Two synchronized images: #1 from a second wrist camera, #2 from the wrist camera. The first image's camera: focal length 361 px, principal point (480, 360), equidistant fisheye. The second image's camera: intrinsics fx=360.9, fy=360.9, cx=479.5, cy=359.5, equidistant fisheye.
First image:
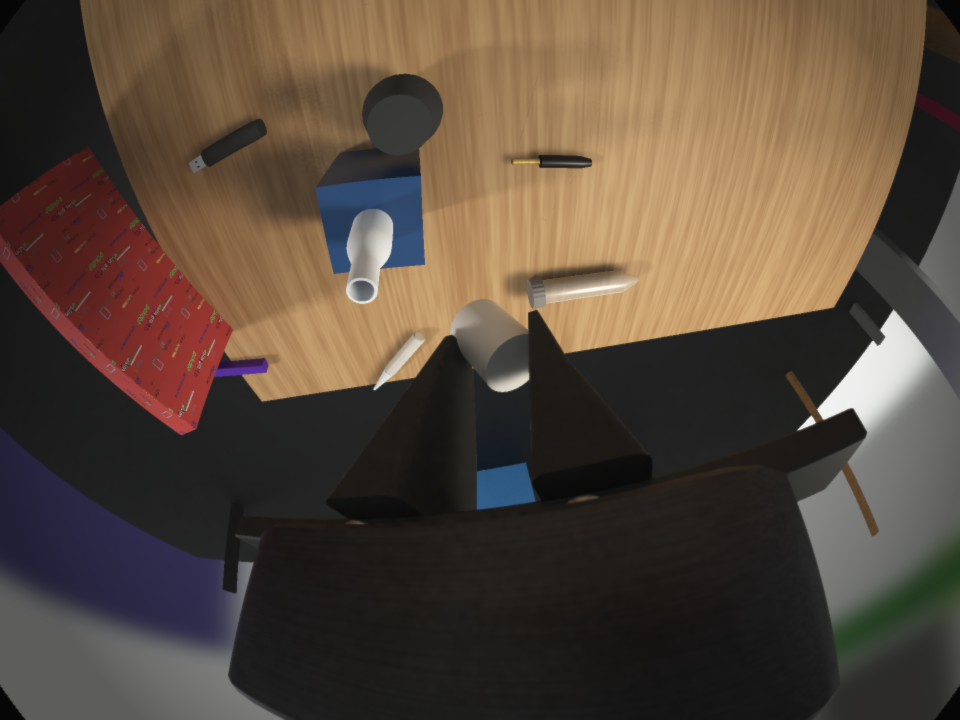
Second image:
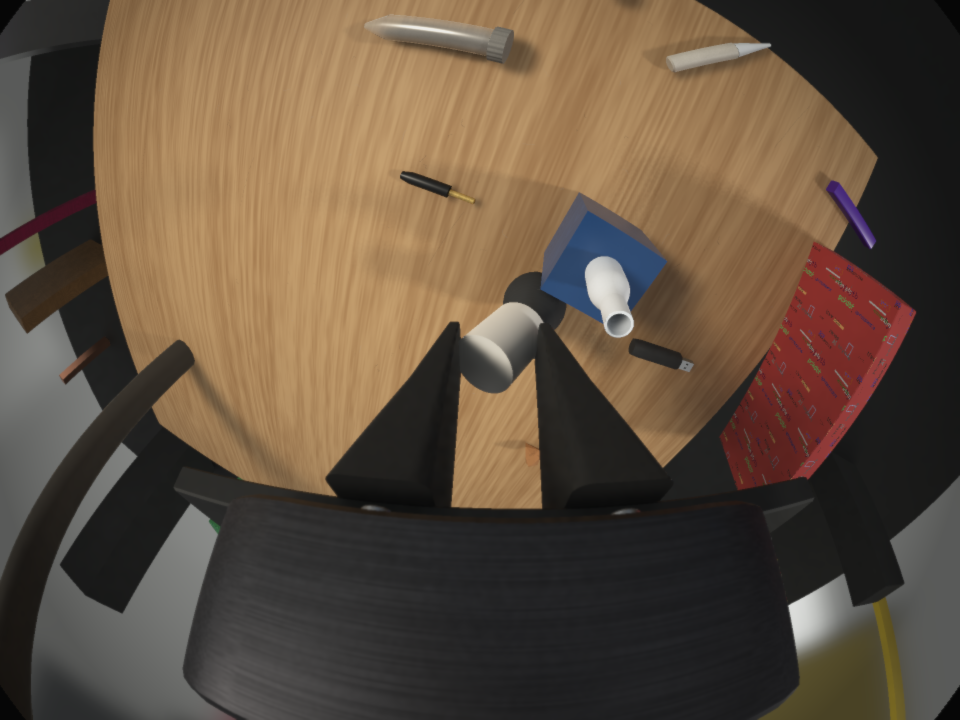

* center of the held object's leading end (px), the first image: (476, 325)
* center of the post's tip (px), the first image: (361, 291)
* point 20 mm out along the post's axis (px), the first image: (356, 329)
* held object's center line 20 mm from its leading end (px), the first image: (514, 363)
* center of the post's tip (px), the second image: (619, 324)
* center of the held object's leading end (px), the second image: (519, 329)
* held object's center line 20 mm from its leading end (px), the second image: (482, 365)
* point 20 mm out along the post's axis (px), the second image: (627, 354)
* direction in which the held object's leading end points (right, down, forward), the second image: [0.53, -0.51, 0.68]
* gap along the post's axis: 28.8 mm
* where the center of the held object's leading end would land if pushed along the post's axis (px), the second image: (527, 289)
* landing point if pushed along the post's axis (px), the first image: (464, 270)
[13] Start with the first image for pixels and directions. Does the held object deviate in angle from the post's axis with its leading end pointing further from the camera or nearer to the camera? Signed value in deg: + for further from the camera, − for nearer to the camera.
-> +11.3
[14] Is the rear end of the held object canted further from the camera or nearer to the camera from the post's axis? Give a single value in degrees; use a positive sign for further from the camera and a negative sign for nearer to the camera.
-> -11.3
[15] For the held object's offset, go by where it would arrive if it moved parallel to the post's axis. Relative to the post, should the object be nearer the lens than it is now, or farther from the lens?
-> Farther
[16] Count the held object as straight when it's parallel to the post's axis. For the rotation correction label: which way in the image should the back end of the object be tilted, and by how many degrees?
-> Left, 18.3°
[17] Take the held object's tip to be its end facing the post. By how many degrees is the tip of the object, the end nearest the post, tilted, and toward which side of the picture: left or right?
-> 18.3° to the left
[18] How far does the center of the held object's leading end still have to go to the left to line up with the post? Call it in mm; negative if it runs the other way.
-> +35.8
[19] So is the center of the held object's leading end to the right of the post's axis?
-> yes
